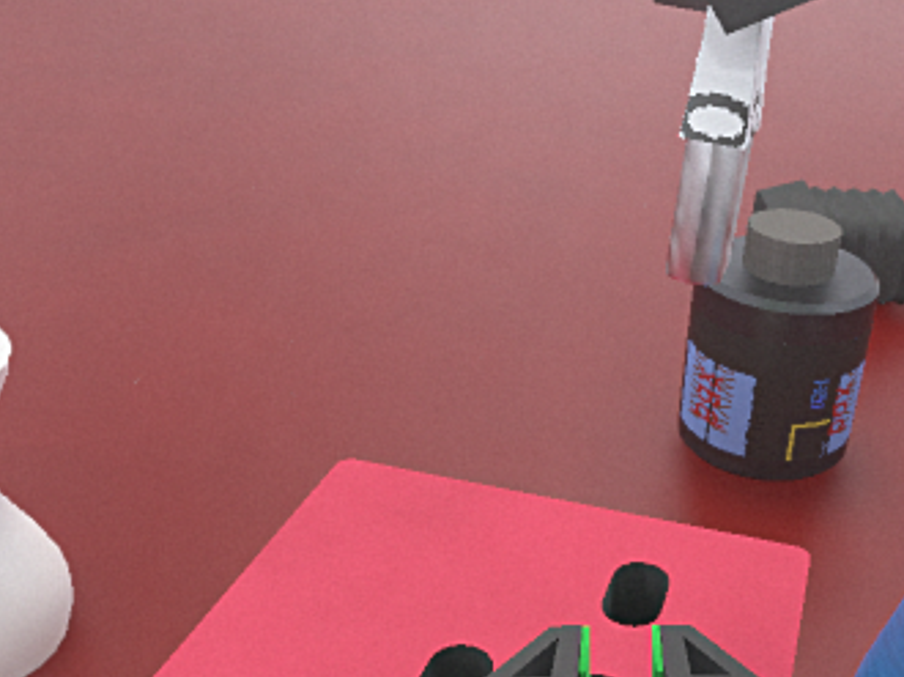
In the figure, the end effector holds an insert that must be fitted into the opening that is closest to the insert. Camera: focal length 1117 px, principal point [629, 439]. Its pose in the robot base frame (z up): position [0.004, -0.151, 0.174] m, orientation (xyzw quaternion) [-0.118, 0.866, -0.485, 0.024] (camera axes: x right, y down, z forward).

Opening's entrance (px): [636, 593]
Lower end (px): [697, 269]
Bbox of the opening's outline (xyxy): [601, 562, 670, 626]
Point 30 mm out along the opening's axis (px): [652, 430]
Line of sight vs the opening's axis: 50°
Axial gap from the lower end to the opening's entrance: 55 mm
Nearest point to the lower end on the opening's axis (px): [668, 265]
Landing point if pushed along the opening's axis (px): [660, 597]
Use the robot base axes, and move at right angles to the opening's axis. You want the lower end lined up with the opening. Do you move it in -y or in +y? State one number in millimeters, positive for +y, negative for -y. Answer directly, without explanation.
0
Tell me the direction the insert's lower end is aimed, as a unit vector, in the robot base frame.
[0.05, 0.12, -0.99]
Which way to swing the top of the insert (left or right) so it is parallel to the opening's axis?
Left
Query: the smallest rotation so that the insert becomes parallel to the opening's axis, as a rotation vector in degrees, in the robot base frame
[-7, 3, 0]
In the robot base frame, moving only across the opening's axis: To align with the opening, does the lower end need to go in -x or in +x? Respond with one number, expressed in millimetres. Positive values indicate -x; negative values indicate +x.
-4
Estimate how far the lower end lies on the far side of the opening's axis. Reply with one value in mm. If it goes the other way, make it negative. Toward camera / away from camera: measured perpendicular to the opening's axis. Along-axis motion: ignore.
0
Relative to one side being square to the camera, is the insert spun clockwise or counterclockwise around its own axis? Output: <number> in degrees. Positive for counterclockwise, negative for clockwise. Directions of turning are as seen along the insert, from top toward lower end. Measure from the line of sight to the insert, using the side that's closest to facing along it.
-6
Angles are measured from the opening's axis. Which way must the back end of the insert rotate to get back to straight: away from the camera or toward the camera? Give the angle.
Toward the camera, 6°
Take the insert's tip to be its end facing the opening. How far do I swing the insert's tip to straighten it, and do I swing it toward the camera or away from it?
6°, away from the camera
